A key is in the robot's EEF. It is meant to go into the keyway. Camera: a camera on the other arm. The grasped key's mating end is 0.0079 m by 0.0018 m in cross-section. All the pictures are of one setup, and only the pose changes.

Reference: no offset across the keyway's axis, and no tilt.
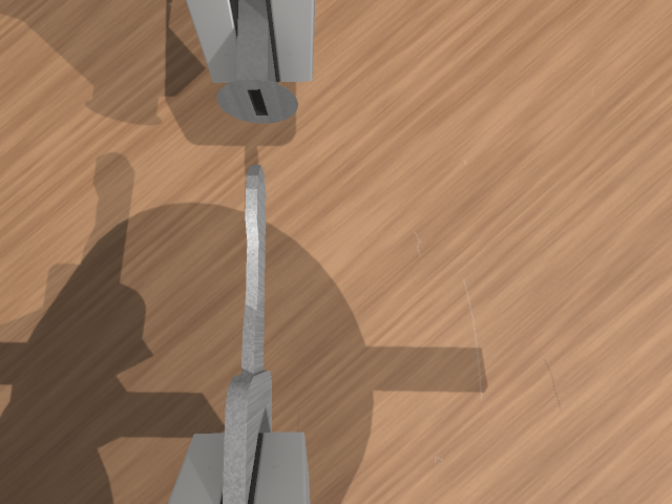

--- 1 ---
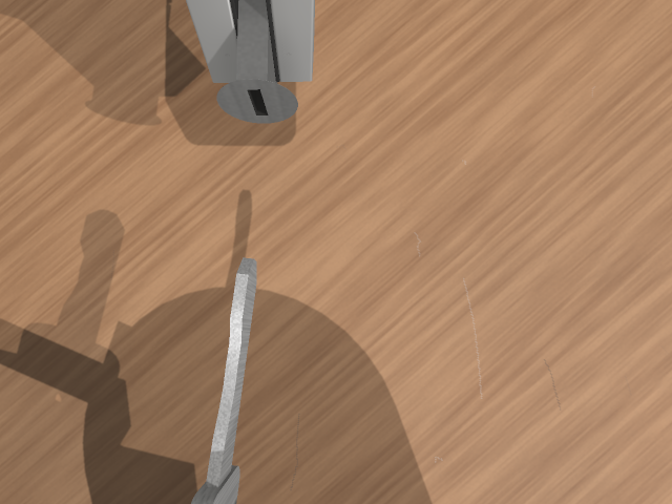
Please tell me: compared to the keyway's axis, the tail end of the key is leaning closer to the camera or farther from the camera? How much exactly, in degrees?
2° farther
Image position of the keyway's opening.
(258, 103)

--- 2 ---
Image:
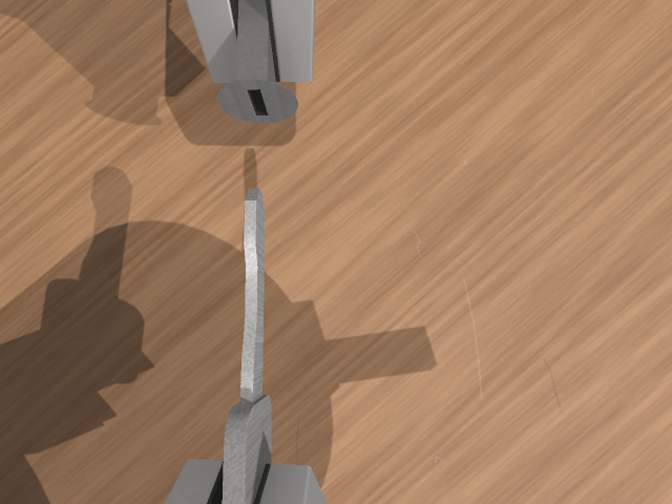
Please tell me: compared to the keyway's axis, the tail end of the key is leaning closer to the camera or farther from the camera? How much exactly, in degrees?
0°
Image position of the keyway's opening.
(258, 103)

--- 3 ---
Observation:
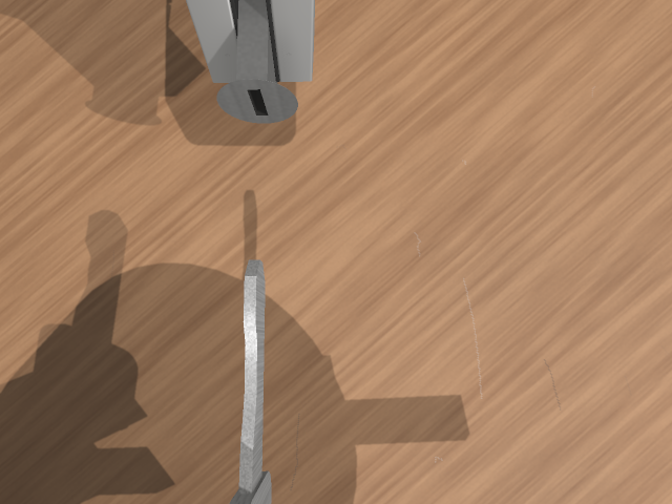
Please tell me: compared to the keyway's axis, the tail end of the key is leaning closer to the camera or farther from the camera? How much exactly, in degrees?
0°
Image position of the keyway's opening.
(258, 103)

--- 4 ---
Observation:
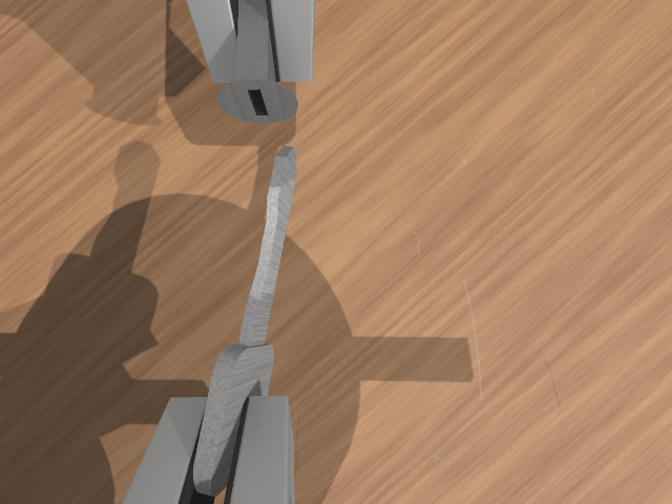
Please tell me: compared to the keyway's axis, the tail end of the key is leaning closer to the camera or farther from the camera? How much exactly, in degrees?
5° farther
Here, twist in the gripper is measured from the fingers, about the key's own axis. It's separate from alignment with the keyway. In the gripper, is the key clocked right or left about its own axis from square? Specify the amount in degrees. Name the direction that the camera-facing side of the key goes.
7° left
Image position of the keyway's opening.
(258, 103)

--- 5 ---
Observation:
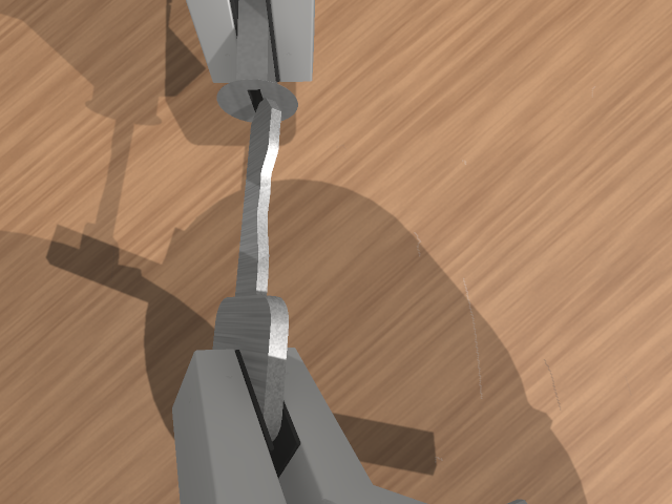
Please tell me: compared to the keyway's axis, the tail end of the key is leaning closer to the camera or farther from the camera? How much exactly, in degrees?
2° farther
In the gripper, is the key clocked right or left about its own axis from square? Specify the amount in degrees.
0°
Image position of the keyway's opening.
(258, 103)

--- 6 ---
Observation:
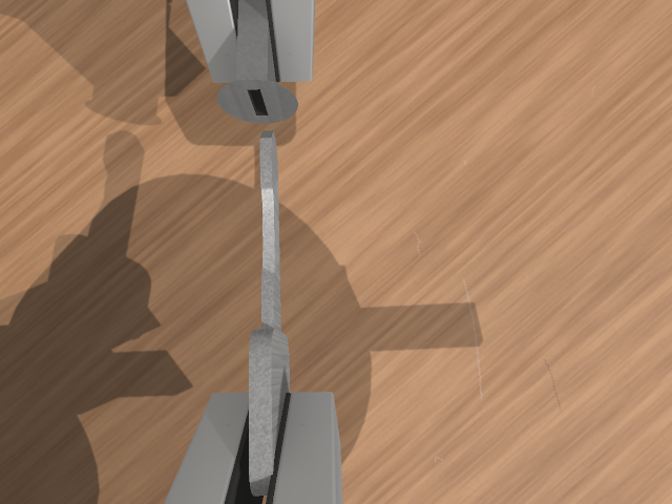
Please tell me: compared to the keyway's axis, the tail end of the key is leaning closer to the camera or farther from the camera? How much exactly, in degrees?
4° closer
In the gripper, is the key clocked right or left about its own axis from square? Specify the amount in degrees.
6° right
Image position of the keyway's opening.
(258, 103)

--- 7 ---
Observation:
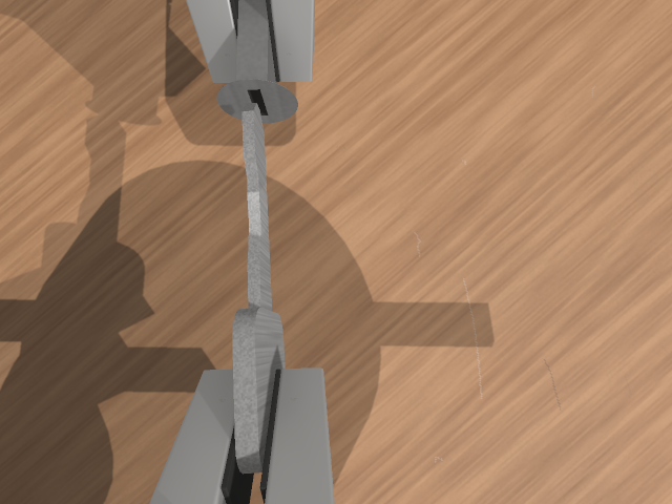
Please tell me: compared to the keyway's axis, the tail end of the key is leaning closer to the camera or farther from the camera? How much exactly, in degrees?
1° closer
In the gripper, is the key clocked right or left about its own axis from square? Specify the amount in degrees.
3° left
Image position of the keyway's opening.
(258, 103)
